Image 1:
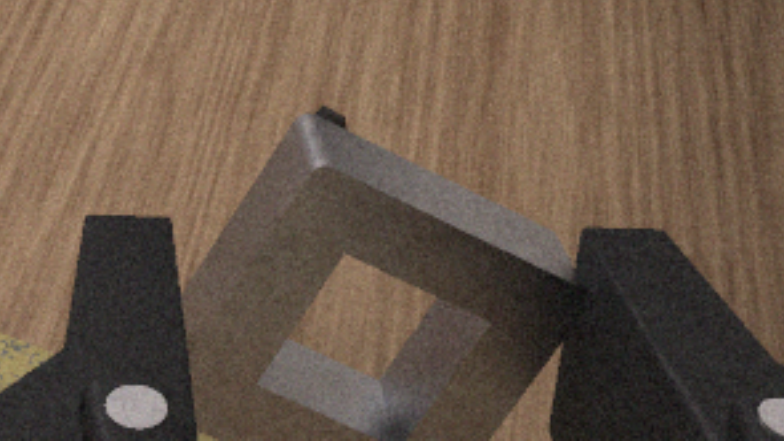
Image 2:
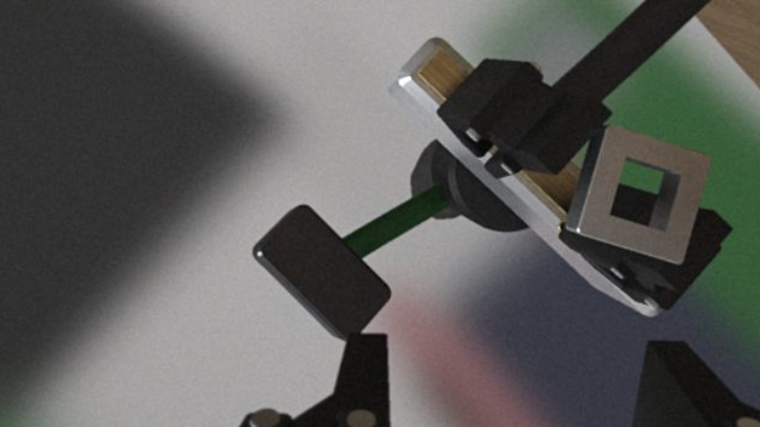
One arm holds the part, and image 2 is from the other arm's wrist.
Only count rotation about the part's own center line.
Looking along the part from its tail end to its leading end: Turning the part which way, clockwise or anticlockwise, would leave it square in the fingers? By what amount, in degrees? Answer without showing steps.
anticlockwise, 26 deg
